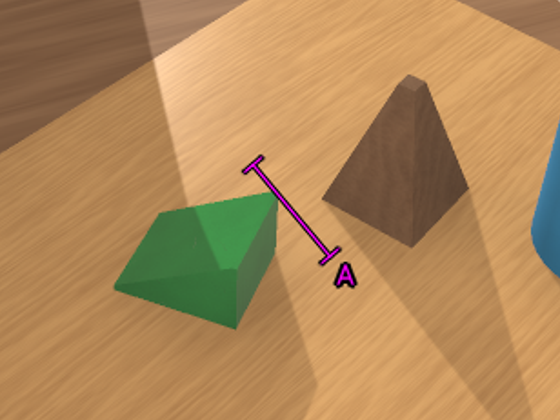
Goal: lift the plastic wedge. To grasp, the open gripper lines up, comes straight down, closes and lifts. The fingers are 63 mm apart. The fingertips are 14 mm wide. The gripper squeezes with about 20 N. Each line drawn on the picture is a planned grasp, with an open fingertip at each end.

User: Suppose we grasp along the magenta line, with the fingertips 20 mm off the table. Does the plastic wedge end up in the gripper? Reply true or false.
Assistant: false
